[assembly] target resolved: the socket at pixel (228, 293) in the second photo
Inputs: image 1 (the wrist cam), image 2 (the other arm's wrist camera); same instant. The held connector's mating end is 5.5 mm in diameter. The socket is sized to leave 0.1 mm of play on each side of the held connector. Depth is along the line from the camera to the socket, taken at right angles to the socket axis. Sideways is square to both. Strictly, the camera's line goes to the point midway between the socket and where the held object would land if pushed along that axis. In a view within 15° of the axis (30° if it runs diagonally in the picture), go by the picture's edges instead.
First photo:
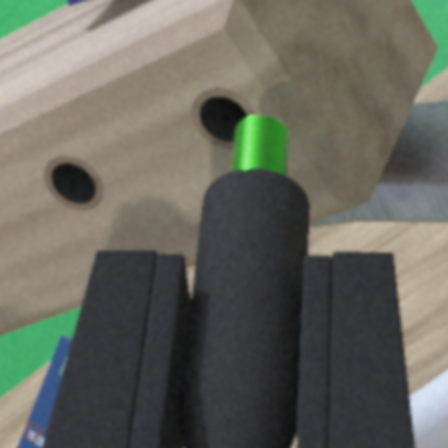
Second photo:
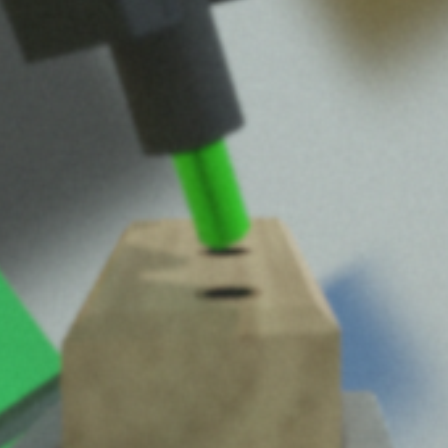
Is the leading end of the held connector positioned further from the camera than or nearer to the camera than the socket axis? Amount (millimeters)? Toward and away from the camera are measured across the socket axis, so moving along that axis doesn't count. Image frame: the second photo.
8.0 mm nearer
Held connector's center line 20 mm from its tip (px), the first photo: x=251, y=277
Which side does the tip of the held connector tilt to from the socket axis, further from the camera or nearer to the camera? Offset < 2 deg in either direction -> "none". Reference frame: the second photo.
Further
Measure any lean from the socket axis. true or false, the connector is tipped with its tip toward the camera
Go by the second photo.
false
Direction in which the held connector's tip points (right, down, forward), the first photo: [0.01, -0.75, 0.66]
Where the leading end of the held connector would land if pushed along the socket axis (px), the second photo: x=227, y=312
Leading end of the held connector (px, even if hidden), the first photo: x=262, y=130
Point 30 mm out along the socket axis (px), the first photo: x=114, y=282
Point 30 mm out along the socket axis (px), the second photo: x=227, y=19
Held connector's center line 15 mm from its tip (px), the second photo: x=182, y=99
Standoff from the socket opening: 7.3 mm
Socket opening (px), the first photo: x=224, y=118
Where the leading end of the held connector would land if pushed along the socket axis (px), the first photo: x=283, y=95
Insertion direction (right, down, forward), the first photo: [0.26, -0.59, 0.76]
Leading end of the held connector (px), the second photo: x=227, y=240
